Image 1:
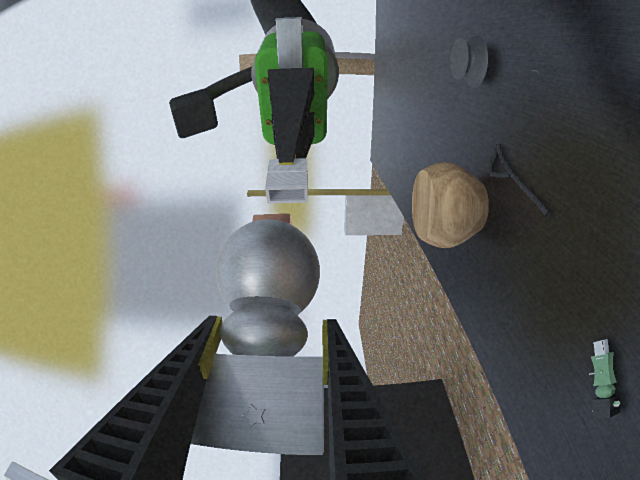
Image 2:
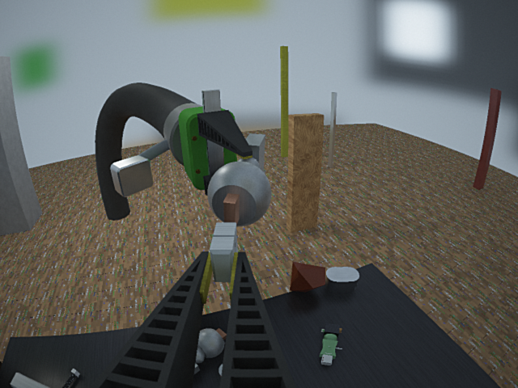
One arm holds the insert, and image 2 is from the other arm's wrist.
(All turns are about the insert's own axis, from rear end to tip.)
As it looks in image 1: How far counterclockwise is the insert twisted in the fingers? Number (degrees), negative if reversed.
3
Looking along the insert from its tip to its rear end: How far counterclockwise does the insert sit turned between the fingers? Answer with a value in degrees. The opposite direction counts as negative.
-3
